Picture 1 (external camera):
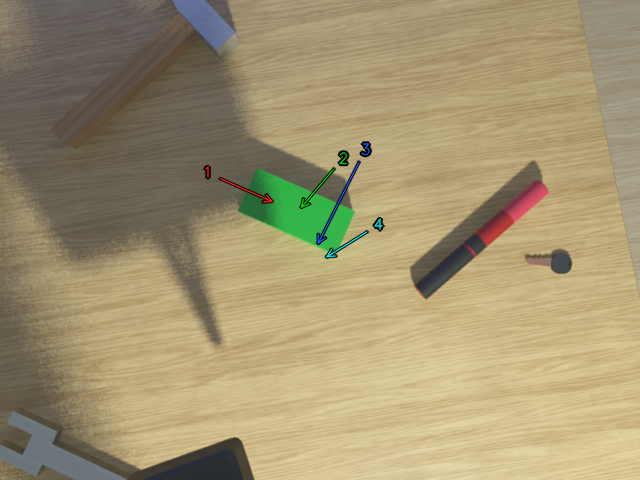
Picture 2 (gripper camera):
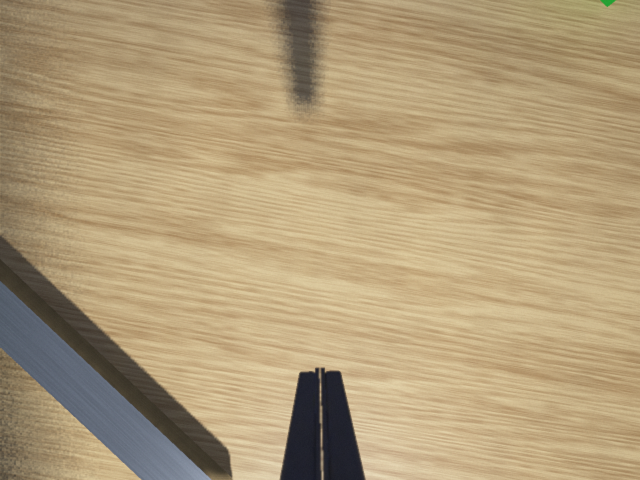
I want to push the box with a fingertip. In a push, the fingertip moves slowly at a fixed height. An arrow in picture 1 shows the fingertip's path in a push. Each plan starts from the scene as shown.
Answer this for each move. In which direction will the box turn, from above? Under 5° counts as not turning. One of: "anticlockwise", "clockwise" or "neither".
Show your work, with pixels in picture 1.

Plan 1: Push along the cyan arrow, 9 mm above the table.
Center of mass: [297, 212]
Path: [367, 231] to [326, 256]
Looking along the push, its line passes 46 mm left of the center of mass.
Pushing on the left turns it clockwise.
Answer: clockwise

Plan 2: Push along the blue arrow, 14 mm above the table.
Center of mass: [297, 212]
Path: [358, 162] to [318, 243]
Looking along the push, its line passes 28 mm left of the center of mass.
Pushing on the left turns it clockwise.
Answer: clockwise
